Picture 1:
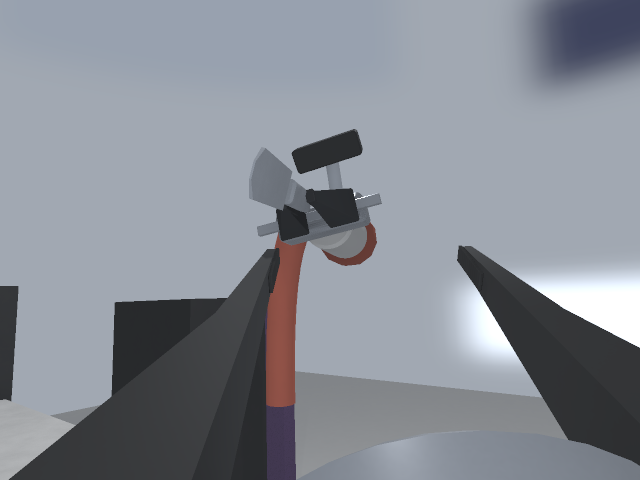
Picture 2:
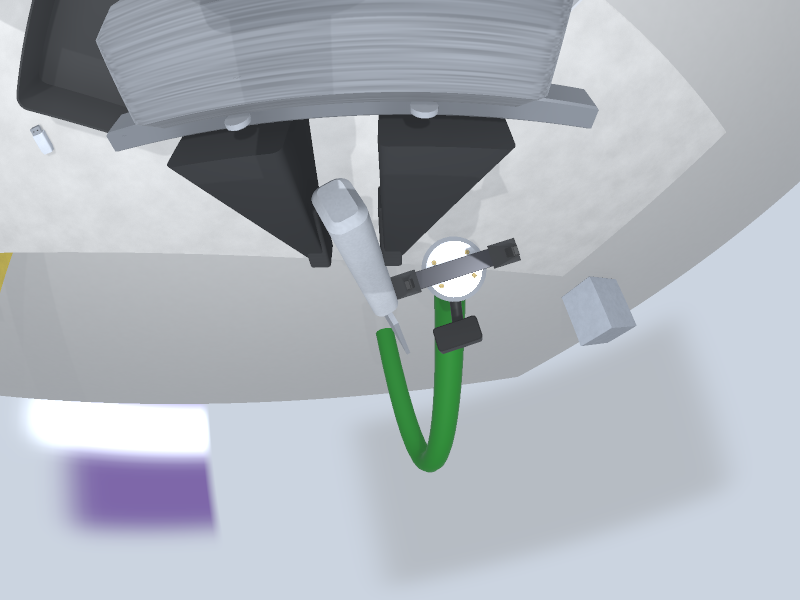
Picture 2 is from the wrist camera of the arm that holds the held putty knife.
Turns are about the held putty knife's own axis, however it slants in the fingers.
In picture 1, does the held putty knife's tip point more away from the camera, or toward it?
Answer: Toward
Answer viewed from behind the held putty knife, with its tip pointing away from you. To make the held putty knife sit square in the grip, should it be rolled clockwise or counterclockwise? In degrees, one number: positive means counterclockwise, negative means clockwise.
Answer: -28.4
